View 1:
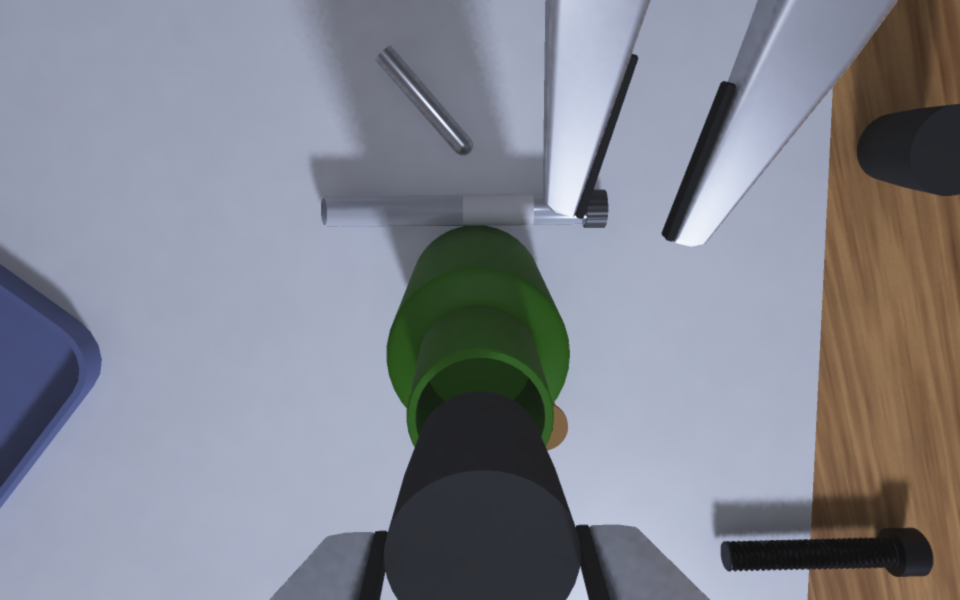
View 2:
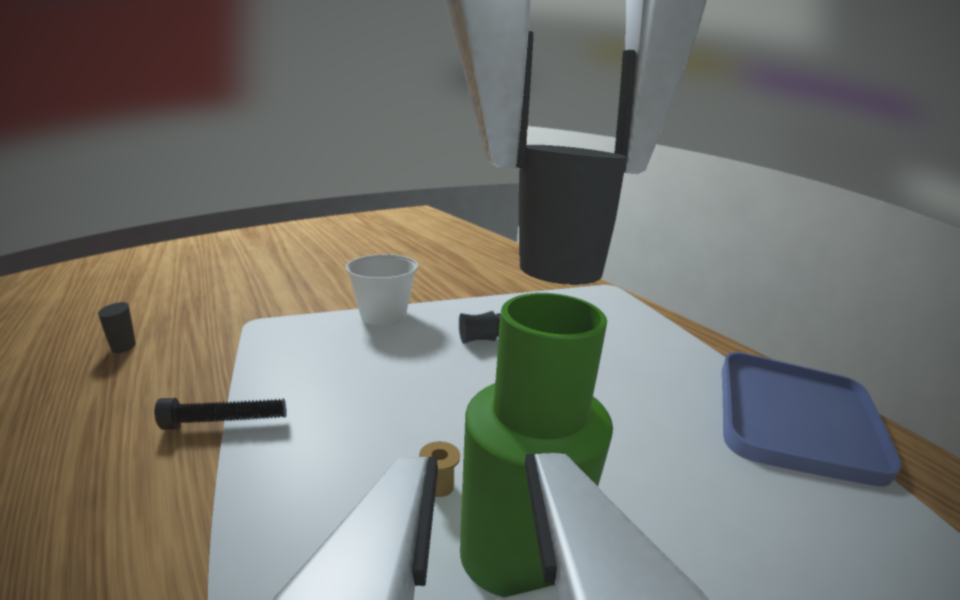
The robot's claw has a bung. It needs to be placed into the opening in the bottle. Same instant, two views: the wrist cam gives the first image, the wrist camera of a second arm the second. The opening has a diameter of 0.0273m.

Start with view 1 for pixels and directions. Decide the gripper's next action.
It's lined up and straight, so slide it straight in.
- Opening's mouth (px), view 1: (480, 418)
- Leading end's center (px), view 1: (479, 448)
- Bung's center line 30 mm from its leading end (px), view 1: (482, 545)
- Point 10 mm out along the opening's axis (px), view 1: (481, 441)
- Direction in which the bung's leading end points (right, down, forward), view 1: [-0.01, -0.26, 0.97]
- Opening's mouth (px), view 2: (554, 312)
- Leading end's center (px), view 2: (561, 269)
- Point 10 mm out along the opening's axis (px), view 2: (558, 280)
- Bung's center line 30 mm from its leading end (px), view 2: (572, 161)
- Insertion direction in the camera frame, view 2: [-0.05, 0.92, 0.39]
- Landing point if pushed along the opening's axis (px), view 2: (555, 312)
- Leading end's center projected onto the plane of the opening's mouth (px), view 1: (478, 418)
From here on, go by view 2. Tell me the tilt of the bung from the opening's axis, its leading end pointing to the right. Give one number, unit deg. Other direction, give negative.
0
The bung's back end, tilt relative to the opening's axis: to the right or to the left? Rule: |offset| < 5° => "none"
none
